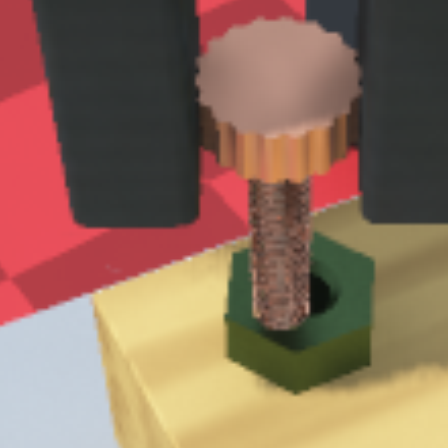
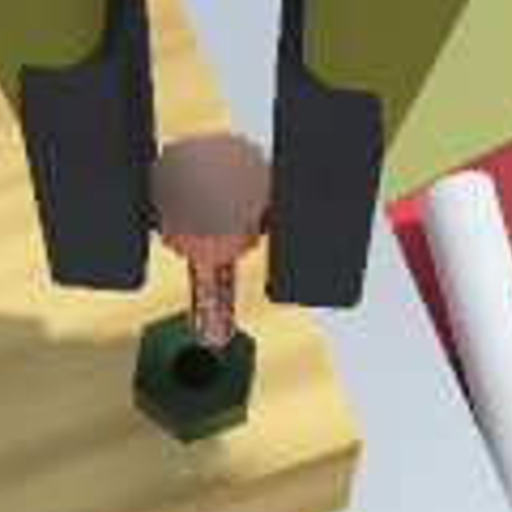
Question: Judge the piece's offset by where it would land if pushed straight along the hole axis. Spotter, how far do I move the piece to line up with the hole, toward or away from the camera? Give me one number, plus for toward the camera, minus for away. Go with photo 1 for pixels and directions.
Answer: -3.7 mm
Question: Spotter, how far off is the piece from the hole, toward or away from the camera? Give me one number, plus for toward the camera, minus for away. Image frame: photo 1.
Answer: +3.7 mm
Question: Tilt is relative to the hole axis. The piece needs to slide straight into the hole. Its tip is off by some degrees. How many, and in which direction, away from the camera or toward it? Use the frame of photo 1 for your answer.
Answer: 3 degrees, away from the camera.
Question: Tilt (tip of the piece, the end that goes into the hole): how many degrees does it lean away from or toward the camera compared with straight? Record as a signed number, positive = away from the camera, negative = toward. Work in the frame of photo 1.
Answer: 3°
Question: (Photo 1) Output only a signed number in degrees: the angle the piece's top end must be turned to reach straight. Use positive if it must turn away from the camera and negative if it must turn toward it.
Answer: 3
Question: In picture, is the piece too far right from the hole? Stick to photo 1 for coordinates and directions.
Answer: No
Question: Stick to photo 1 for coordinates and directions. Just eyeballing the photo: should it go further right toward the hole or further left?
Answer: It should go further right.
